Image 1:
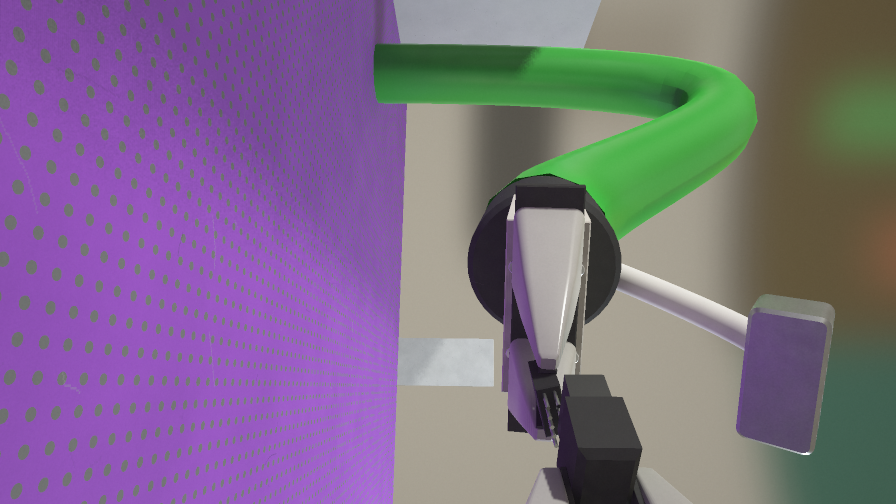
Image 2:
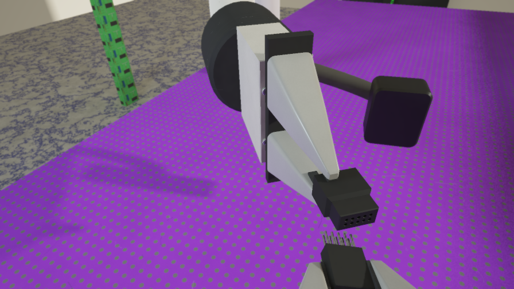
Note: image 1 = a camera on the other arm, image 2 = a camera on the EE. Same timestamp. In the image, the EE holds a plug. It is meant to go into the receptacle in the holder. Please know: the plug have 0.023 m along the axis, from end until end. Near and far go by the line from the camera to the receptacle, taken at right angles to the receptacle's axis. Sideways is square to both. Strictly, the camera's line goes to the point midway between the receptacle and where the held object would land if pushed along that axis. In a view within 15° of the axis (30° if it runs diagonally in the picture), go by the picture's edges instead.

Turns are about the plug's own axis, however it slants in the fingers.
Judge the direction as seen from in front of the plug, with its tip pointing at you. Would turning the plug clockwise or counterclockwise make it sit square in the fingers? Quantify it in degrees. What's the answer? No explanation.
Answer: 13.7 degrees clockwise
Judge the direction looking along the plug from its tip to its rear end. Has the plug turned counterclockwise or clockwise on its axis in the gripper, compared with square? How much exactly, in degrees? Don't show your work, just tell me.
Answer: 13.7 degrees counterclockwise
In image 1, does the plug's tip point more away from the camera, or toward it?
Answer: Toward
